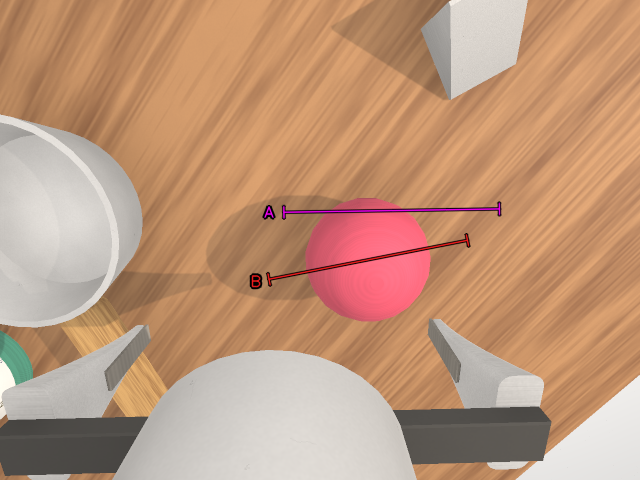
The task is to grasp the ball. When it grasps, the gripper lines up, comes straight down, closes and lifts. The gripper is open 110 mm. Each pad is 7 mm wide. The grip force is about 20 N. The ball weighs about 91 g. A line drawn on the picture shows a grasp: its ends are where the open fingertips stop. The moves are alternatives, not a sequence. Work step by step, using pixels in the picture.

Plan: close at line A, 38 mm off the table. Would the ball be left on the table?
Open fingertips: [283, 212] and [499, 208]
Way in: clear.
The fingers overlap it by 17 mm from their tips.
They only catch its edge, so the first finger pushes it aside.
Answer: Yes.

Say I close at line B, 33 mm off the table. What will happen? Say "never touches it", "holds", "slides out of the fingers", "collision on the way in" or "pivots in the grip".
Open fingertips: [269, 279] and [467, 240]
Way in: clear.
The fingers overlap it by 34 mm from their tips.
Width at the pads: 66 mm
Once gripped, the pads press on it head-on.
Weight: about 91 g
Center of mass: [366, 259], 1 mm horizontally from the middle of where it's gripped
The pads can hold that.
Answer: holds
